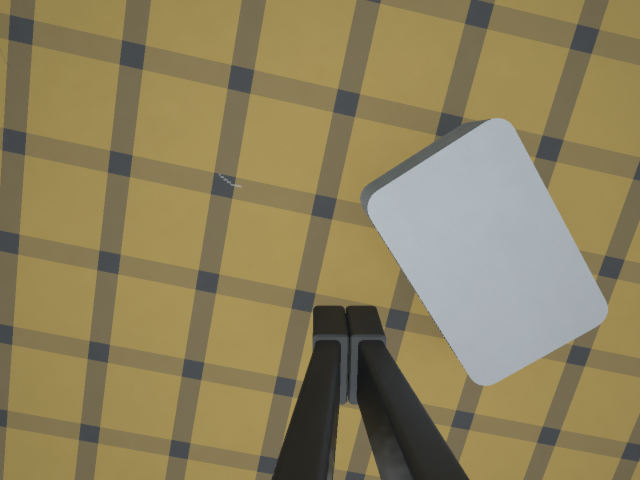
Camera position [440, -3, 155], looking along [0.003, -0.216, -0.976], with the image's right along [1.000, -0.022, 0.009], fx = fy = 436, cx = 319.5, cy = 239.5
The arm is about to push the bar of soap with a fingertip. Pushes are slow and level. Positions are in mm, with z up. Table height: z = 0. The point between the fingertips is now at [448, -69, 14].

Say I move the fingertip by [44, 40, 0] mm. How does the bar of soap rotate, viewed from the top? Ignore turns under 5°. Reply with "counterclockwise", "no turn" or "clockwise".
clockwise

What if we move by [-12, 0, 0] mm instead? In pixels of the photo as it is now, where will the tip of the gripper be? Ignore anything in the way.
[310, 337]

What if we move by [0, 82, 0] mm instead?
[341, 88]
